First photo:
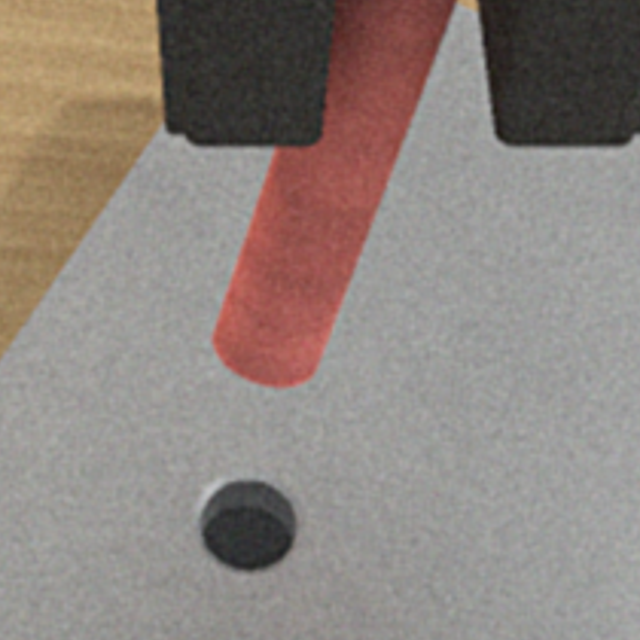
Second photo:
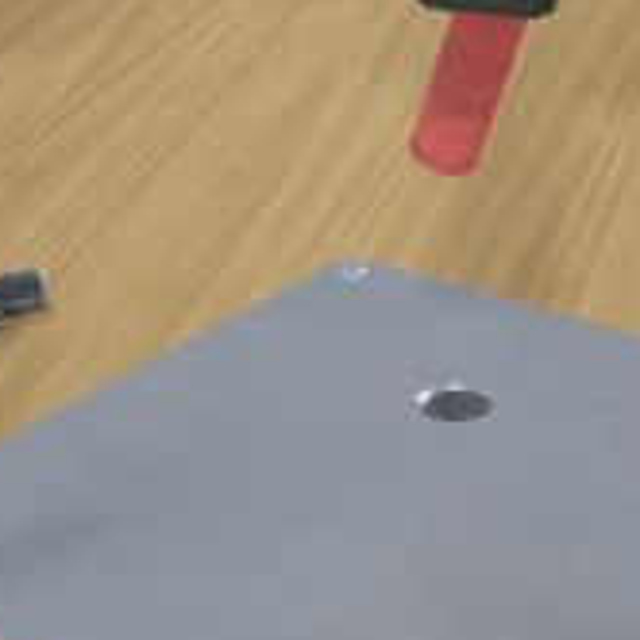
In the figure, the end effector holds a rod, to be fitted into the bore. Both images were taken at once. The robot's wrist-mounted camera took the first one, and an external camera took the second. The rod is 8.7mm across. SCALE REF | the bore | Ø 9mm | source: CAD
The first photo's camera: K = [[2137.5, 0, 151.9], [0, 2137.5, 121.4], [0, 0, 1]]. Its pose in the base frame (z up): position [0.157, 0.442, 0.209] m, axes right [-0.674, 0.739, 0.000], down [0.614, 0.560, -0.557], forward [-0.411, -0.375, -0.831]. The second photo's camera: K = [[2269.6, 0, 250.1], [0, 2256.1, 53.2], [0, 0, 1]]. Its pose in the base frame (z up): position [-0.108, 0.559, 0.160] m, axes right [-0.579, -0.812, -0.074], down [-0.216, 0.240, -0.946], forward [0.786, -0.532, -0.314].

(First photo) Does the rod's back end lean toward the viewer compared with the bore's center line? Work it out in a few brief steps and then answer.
Bottom at x=265, y=349
30 mm back along its center line: x=376, y=40
If it were straight, that would be at x=285, y=139
The difference has a component of 128.7 px away from the viewer
At about 11.92 px/mm, that's 128.7 / 11.92 = 10.8 mm
Its back end leans asin(10.8 / 30) = 21° that way, so its bottom points toward the viewer
Answer: no

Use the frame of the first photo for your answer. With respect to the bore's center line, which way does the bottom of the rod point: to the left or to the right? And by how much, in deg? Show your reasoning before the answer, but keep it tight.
Bottom at x=265, y=349
30 mm back along its center line: x=376, y=40
If it were straight, that would be at x=285, y=139
The difference has a component of 84.2 px to the right
At about 14.6 px/mm, that's 84.2 / 14.6 = 5.8 mm
Its back end leans asin(5.8 / 30) = 11° that way, so its bottom points to the left
Answer: 11° left
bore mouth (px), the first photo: x=248, y=521
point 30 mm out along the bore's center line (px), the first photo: x=262, y=371
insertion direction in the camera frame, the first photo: [0.00, 0.56, 0.83]
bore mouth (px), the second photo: x=456, y=402
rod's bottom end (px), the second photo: x=443, y=153
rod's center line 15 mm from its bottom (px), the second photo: x=476, y=56
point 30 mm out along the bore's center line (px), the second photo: x=445, y=183
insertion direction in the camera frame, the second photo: [0.07, 0.95, 0.31]
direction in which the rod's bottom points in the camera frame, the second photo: [-0.21, 0.79, 0.58]
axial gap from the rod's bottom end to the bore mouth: 33.9 mm
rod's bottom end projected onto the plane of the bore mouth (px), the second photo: x=456, y=402
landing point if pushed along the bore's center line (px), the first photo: x=249, y=522
